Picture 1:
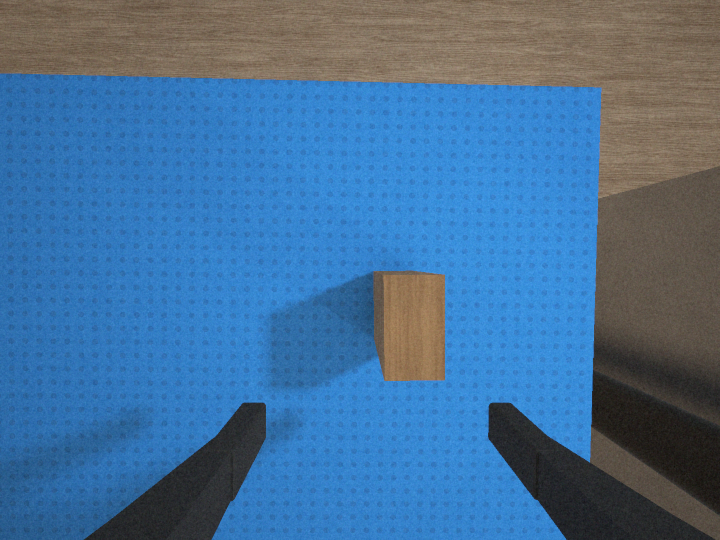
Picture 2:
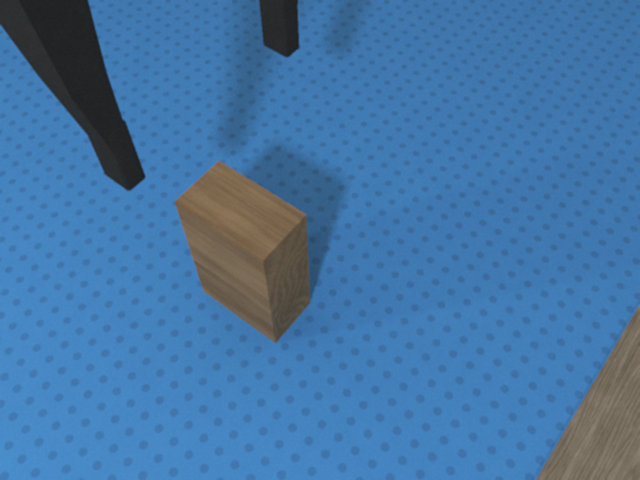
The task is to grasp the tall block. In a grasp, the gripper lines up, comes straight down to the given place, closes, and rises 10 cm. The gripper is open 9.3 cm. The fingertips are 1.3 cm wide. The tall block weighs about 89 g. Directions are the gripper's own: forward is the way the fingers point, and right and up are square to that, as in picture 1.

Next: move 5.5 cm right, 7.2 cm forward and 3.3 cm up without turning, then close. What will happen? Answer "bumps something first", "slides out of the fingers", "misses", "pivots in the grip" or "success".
bumps something first

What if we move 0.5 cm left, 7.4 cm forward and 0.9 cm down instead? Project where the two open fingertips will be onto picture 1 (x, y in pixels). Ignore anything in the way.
(290, 378) and (431, 378)

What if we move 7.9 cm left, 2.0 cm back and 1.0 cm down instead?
(23, 478) and (289, 478)

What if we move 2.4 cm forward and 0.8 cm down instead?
(279, 412) and (467, 412)

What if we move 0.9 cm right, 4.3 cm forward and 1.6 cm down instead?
(303, 410) and (470, 410)
